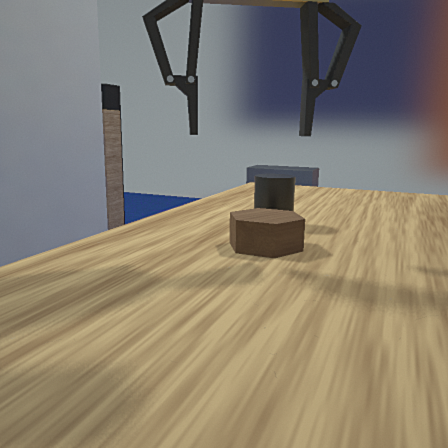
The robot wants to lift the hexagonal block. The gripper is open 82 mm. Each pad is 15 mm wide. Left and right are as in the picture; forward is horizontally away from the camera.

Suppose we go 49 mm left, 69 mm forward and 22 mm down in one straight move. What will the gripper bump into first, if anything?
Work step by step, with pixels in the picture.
Path of the gripper's tip: [250, 135] to [193, 157]
Height above the table: 96 mm to 74 mm
Nothing is in the way.
Answer: Nothing
